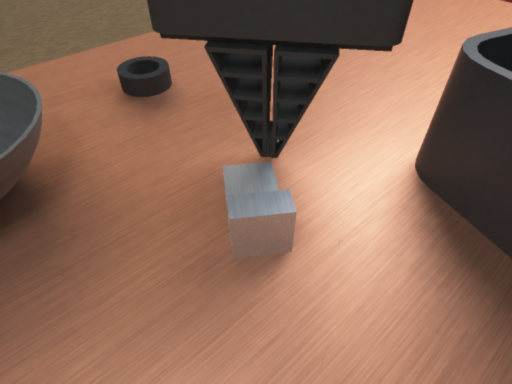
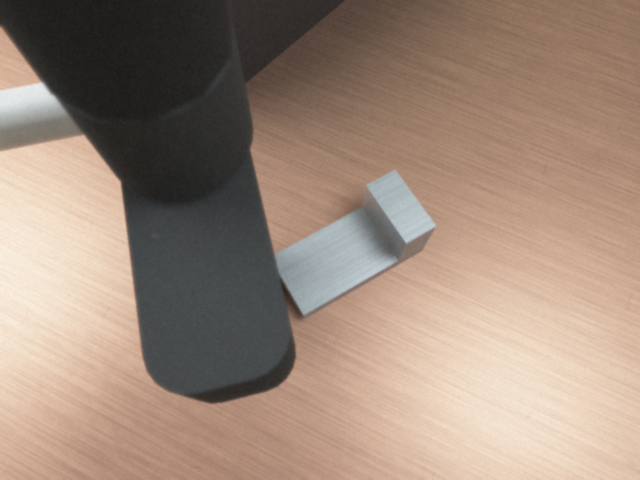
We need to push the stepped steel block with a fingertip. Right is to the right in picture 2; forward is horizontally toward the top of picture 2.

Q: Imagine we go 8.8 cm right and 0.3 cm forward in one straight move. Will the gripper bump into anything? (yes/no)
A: yes
